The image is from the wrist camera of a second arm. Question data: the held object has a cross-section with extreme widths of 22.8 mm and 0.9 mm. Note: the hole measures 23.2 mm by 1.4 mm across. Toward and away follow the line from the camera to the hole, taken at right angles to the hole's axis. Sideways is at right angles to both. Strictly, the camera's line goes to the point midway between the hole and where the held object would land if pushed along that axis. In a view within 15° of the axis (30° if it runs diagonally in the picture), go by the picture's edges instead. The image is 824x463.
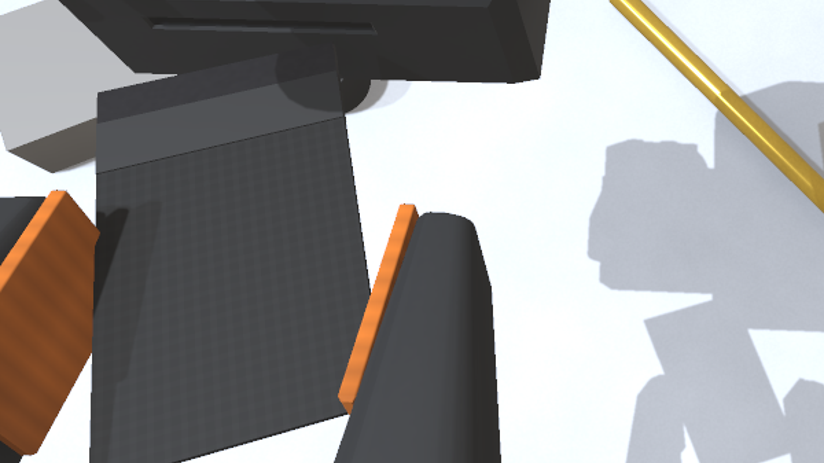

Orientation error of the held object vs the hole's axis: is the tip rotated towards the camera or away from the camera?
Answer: away
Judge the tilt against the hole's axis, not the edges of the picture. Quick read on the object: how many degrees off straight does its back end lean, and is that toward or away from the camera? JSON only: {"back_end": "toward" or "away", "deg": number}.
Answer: {"back_end": "toward", "deg": 15}
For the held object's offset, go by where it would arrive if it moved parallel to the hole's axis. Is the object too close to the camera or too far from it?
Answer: Too far
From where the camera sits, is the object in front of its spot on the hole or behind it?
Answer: behind
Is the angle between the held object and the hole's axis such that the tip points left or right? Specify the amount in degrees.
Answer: left, 14°
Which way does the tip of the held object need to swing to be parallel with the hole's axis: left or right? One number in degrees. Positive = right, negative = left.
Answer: 14
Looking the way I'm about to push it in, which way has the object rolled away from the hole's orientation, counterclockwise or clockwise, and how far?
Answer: Clockwise, 2°.
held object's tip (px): [219, 69]
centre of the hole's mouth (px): [260, 25]
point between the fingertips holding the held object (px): [260, 239]
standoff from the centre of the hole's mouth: 5.2 mm
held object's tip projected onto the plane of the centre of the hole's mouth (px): [232, 28]
